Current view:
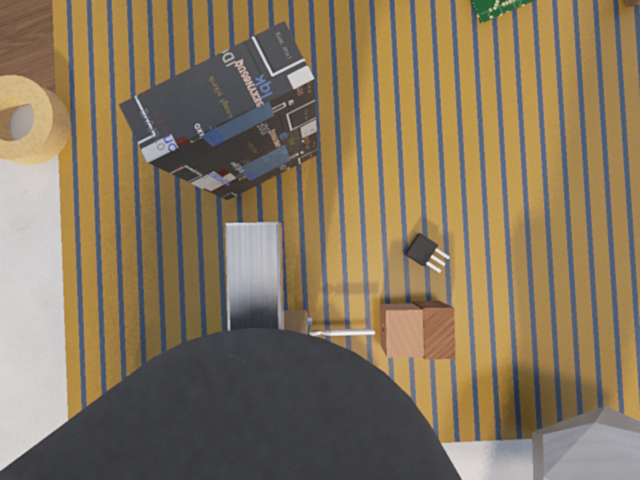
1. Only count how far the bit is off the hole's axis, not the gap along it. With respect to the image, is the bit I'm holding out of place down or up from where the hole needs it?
down
